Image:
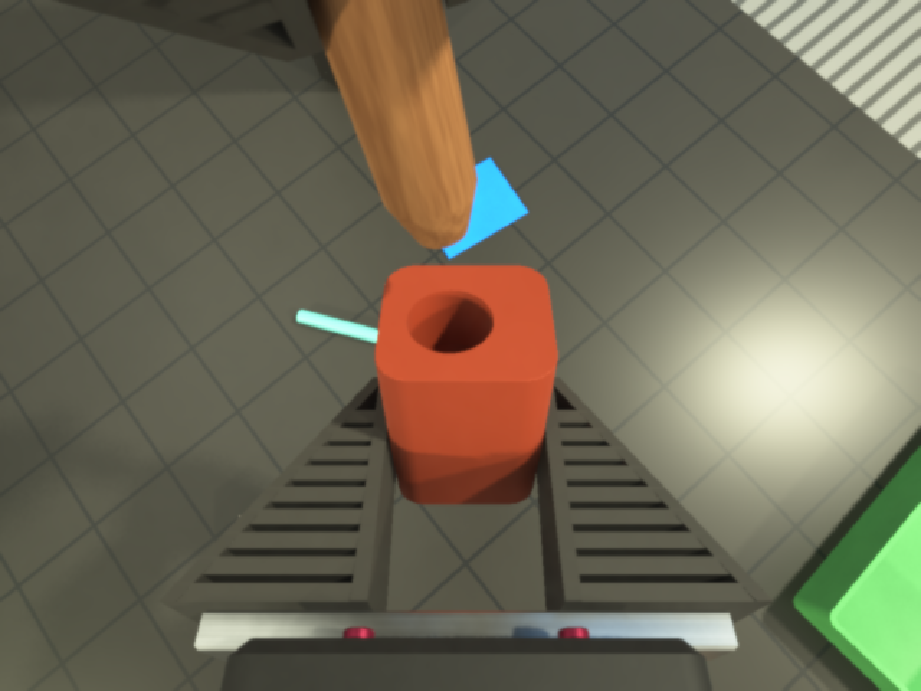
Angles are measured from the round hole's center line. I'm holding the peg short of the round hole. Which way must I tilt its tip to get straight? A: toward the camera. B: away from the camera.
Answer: A
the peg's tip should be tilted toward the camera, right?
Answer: yes
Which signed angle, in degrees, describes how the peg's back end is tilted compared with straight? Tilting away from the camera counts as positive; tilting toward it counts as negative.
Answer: -5°
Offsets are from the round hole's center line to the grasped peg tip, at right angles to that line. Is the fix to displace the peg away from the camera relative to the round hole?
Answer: No
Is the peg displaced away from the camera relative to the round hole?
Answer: Yes
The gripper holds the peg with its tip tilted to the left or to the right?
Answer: The tip is tilted to the right.
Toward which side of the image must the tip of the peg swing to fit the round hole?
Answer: Left
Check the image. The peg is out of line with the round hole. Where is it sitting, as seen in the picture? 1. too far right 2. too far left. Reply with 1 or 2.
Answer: 2
